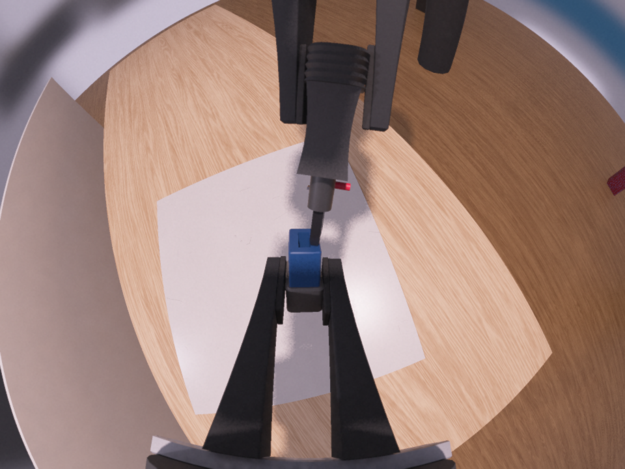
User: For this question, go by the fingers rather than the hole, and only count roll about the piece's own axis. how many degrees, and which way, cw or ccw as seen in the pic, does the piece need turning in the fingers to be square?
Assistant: 9° cw

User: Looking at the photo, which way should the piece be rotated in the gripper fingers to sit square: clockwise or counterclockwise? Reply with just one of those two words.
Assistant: clockwise

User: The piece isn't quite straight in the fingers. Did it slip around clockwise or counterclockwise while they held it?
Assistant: It slipped around counterclockwise, 9 degrees.

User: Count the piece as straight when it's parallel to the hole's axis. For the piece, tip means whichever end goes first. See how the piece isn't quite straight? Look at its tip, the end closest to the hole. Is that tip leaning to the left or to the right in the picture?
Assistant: Left

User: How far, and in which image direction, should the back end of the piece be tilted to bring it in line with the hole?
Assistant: 5° to the left

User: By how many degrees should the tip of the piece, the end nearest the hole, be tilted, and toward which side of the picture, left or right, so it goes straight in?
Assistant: 5° to the right

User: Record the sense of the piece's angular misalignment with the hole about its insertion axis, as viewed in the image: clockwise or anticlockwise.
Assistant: clockwise

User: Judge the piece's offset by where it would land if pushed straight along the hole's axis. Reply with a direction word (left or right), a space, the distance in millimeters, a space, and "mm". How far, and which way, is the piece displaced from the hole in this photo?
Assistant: right 4.3 mm

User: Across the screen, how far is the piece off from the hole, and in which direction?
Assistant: 4.3 mm to the right

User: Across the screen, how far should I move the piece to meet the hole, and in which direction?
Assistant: 4.3 mm to the left
